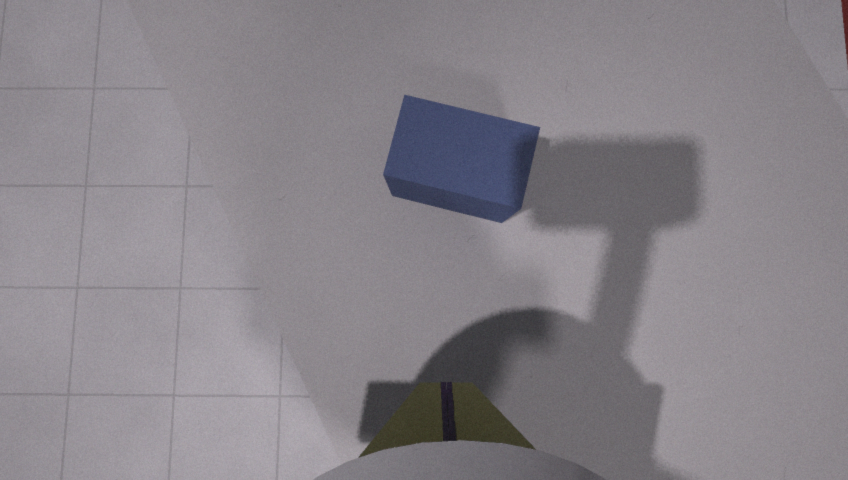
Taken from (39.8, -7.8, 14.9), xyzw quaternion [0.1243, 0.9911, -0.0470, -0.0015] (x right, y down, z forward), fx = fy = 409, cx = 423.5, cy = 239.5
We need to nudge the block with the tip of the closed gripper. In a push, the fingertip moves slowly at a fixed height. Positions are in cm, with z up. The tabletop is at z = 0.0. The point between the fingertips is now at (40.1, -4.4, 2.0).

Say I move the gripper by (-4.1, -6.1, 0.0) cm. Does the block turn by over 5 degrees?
Yes.
